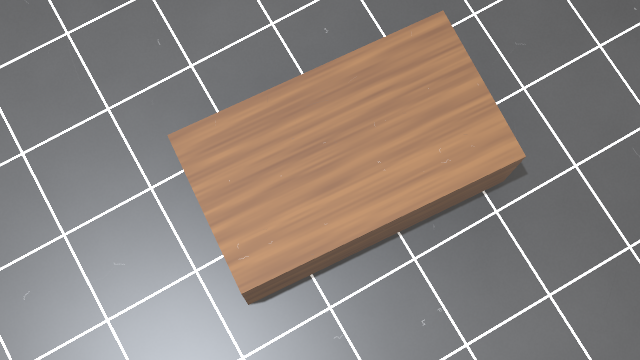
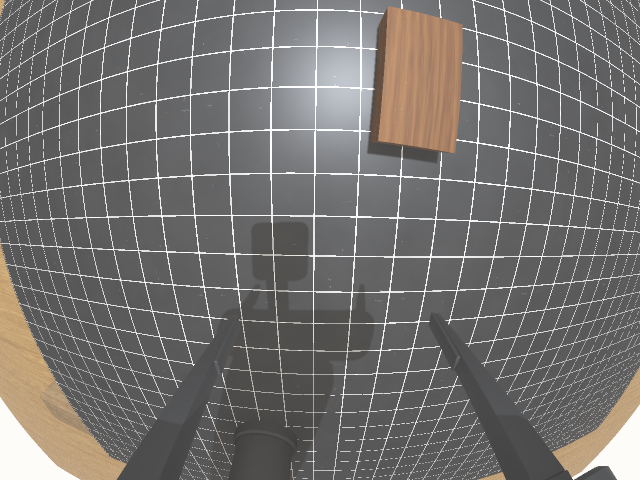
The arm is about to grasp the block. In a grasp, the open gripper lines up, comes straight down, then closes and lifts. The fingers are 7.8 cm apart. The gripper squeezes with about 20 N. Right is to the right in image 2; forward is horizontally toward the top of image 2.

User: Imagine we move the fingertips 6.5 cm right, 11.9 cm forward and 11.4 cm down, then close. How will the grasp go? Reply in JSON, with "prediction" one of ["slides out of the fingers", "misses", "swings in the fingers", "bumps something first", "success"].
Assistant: {"prediction": "success"}

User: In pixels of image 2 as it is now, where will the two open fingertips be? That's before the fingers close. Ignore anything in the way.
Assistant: (365, 78) and (464, 89)
